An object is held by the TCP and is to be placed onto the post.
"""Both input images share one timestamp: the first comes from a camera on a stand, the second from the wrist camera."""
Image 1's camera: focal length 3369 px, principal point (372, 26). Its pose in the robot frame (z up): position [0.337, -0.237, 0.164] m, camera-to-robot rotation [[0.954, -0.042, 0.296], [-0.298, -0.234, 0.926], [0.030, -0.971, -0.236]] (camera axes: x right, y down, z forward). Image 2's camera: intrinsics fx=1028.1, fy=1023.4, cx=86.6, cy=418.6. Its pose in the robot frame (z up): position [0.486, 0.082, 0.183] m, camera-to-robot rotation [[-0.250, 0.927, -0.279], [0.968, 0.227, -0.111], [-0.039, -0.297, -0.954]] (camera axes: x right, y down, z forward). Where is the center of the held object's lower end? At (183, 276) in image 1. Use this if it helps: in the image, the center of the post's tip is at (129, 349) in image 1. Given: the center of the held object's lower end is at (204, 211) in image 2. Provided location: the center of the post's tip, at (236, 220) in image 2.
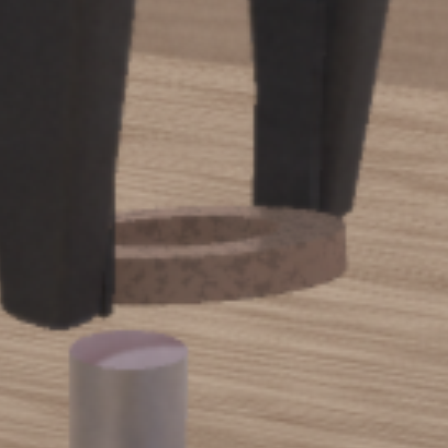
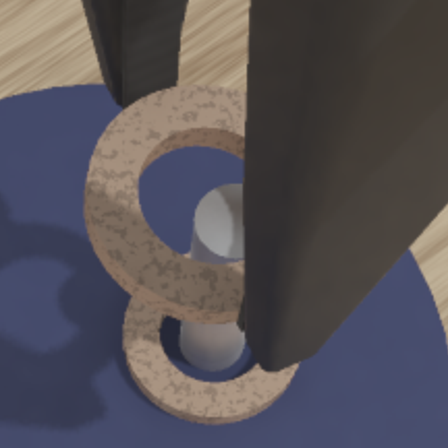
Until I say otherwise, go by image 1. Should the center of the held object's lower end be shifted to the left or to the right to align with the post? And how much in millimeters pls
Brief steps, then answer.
Lower end at (183, 276), post at (129, 349)
Gap along the axis ≈ 8.9 mm
Pushed straight on, it lands at (181, 360)
Its miss has a component of 53.1 px to the right
Scale that way ≈ 9.89 px/mm
Offset = 53.1 / 9.89 = 5.4 mm
=> 5.4 mm left
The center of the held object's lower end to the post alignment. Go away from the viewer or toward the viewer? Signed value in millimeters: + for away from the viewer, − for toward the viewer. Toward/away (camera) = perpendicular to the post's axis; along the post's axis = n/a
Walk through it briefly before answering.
Image 1: lower end at (183, 276), post at (129, 349)
Image 2: lower end at (204, 211), post at (236, 220)
Let g be the gap along the axis, d the offset away from image 1's camera, and s the offset to the right in image 1
s ≈ 5.4 mm
In image 1 it looks 7.4 mm out along the axis: 0.94 g + 0.33 d = 7.4
In image 2 it looks -4.4 mm across the axis (right is positive): 0.96 d - 0.27 s = -4.4
Solving: g = 8.9 mm, d = -3.1 mm
=> 3.1
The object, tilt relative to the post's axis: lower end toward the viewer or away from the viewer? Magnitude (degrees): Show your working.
If it were straight, the object would be seen about 72° from end-on
It's seen about 80° from end-on
Its rear end leans 80 - 72 = 8° away from the viewer, so its lower end points toward the viewer
=> 8 degrees toward
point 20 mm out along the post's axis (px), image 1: (131, 161)
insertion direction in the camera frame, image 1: [-0.03, 0.97, 0.24]
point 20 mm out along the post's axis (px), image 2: (252, 143)
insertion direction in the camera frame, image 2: [0.04, 0.30, 0.95]
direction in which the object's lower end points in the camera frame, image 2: [-0.12, 0.28, 0.95]
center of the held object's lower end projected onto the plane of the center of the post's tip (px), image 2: (200, 241)
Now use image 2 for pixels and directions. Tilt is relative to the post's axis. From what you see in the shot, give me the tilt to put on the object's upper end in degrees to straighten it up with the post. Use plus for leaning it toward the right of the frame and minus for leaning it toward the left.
-9°
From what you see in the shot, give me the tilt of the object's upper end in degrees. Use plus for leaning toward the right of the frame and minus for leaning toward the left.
9°
